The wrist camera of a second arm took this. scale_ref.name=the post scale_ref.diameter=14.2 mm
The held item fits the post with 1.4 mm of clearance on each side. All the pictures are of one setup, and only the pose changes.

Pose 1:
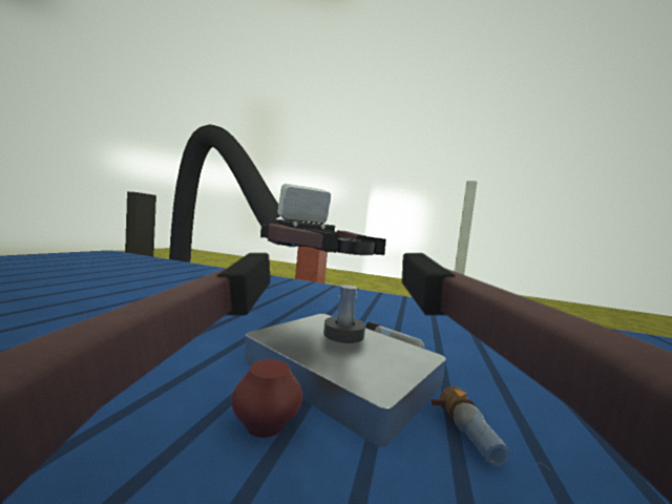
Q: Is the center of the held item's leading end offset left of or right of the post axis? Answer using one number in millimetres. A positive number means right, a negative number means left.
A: 0

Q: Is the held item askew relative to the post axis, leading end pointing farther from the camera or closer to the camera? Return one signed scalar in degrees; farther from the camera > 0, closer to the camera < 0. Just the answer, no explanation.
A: 0
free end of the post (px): x=348, y=286
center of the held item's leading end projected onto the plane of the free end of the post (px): x=348, y=286

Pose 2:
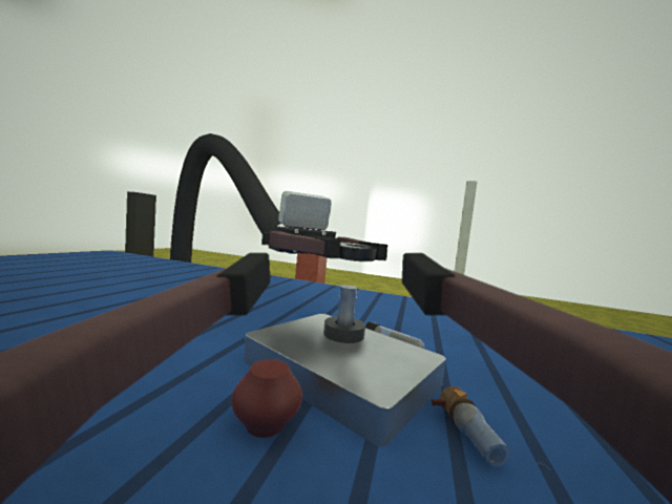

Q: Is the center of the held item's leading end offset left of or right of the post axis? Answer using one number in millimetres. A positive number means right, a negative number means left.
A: 2

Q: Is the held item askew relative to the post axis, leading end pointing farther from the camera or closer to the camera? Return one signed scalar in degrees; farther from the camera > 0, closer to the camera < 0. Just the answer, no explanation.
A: 2
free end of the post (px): x=348, y=286
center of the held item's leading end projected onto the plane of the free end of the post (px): x=351, y=286

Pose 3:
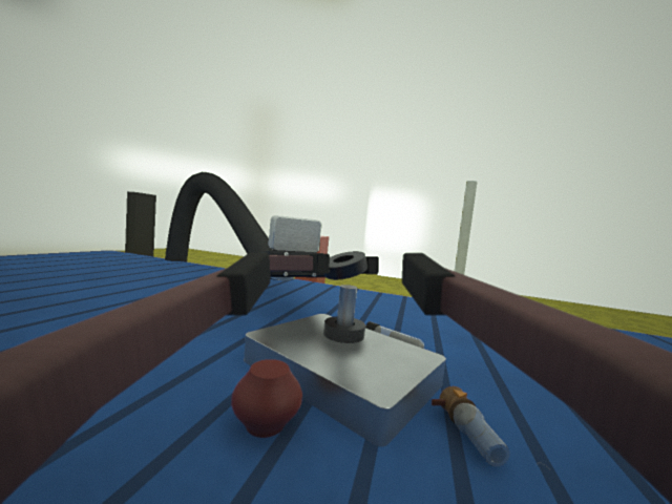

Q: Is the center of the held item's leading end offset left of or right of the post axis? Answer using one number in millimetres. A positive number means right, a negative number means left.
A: -3

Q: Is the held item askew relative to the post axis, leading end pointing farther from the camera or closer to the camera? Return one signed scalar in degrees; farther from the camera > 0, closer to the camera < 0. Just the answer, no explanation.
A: 12
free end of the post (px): x=348, y=286
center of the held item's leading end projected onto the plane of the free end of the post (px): x=344, y=288

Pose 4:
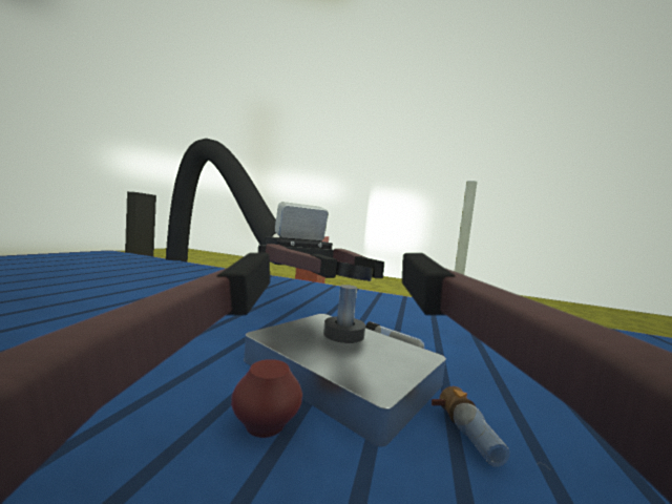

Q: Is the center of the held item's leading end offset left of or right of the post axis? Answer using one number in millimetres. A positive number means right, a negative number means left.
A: 0

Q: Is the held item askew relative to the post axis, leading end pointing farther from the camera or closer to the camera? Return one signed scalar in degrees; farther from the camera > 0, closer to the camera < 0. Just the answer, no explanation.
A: -6
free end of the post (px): x=348, y=286
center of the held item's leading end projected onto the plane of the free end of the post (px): x=348, y=287

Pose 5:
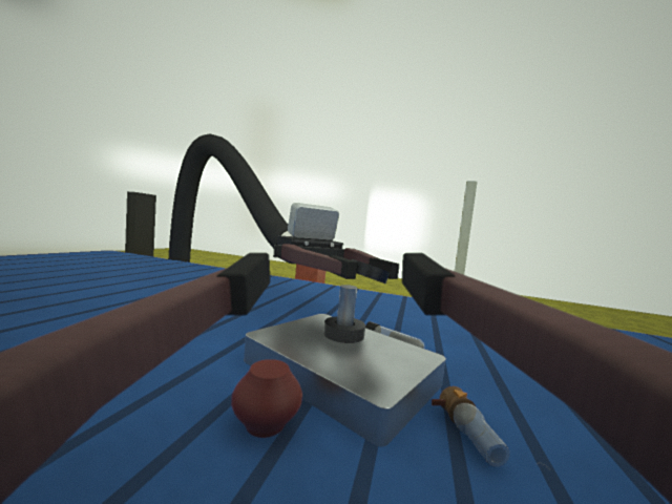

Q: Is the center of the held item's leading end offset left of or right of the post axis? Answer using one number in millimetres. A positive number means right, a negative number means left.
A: 14

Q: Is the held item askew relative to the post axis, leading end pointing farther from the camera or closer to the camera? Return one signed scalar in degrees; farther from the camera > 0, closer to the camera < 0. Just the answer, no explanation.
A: -9
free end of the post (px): x=348, y=286
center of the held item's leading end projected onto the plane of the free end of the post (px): x=365, y=285

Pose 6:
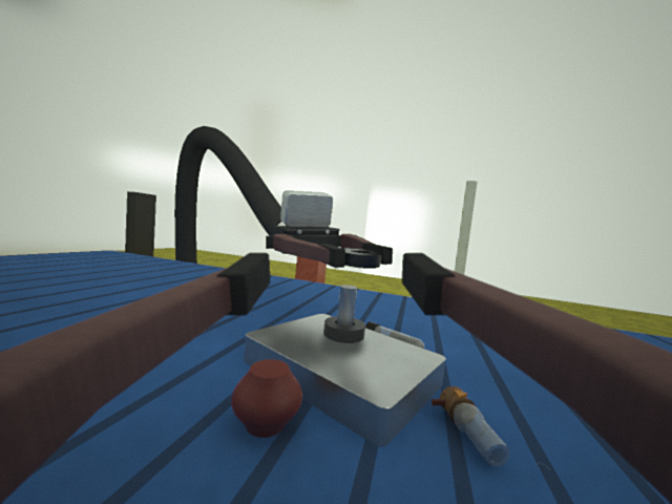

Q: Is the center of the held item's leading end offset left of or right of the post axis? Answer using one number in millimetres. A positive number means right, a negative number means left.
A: 7

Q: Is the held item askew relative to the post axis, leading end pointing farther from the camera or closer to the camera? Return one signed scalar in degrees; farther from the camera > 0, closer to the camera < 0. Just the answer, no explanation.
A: 3
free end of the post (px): x=348, y=286
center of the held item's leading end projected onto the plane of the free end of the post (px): x=356, y=287
